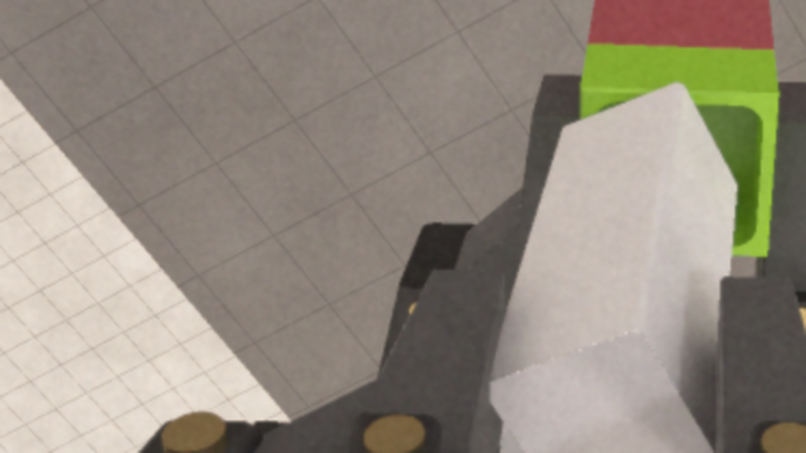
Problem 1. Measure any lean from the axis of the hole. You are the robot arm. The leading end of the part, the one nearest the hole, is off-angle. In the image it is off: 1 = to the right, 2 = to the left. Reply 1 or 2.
1

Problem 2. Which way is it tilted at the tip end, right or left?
right

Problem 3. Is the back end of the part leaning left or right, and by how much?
Left, 3.7°

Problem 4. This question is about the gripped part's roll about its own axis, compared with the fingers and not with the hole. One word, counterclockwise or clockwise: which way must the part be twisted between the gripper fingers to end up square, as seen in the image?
clockwise

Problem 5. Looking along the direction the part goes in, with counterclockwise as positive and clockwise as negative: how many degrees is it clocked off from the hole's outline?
27.5°

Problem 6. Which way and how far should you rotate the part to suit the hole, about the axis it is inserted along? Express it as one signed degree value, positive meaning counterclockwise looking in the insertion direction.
-27.5°

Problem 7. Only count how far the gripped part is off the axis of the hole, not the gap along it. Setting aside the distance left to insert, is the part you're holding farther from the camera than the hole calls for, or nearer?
Nearer

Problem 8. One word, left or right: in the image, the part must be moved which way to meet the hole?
right

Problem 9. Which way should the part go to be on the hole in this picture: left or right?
right

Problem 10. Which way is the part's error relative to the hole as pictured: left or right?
Left
